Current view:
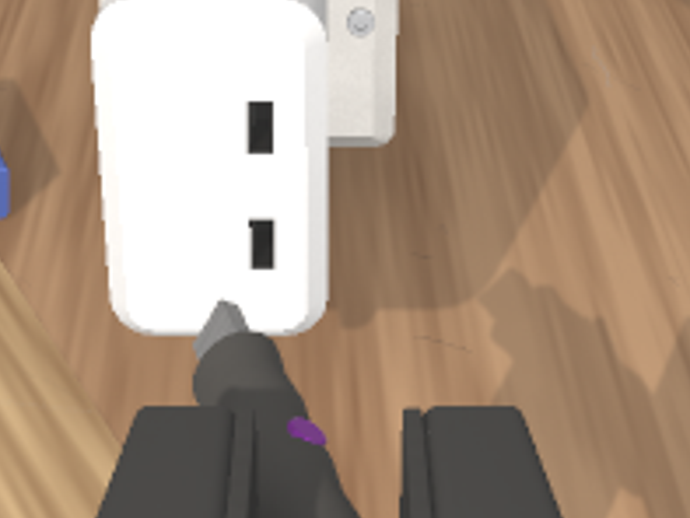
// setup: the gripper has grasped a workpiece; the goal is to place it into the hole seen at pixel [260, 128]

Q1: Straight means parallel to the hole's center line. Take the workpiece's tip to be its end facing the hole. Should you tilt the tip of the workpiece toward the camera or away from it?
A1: toward
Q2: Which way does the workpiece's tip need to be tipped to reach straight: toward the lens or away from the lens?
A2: Toward the lens, by 2.6°.
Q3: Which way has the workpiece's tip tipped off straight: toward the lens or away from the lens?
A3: Away from the lens, by 2.6°.
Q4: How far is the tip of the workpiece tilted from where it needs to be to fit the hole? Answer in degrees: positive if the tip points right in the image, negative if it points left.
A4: -16.9°
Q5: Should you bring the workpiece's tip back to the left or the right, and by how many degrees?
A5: The right, 16.9°
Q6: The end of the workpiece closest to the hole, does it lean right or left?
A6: It leans left.
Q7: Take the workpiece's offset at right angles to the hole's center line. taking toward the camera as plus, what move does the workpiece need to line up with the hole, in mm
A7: +8.6 mm
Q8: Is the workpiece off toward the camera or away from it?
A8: away
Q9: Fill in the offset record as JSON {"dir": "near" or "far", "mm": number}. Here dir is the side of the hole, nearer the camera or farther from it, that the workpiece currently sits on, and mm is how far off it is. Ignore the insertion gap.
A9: {"dir": "far", "mm": 8.6}
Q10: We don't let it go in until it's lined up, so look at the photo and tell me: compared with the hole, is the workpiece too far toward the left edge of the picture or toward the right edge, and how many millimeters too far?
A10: Toward the left edge, 2.5 mm
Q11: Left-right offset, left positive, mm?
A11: 2.5 mm
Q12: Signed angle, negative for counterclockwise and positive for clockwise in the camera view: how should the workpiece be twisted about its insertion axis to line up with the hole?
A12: -31.2°
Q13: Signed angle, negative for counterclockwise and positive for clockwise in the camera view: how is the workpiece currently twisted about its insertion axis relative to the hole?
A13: 31.2°
